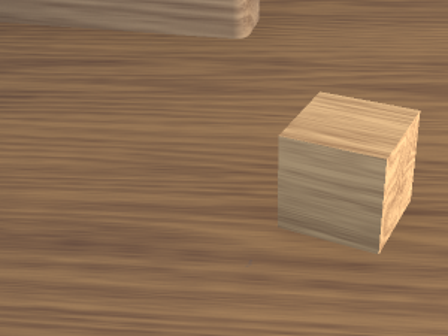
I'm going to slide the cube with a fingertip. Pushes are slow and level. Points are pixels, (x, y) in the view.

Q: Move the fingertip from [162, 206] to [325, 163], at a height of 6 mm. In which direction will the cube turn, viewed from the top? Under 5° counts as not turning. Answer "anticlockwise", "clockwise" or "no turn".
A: clockwise
